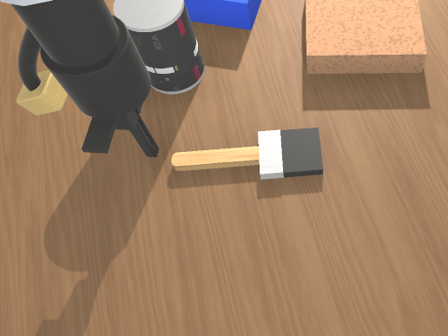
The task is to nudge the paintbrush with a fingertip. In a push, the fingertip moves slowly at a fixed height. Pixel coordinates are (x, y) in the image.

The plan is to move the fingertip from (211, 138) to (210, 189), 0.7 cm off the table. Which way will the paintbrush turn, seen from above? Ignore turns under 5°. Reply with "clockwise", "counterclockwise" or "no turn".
counterclockwise
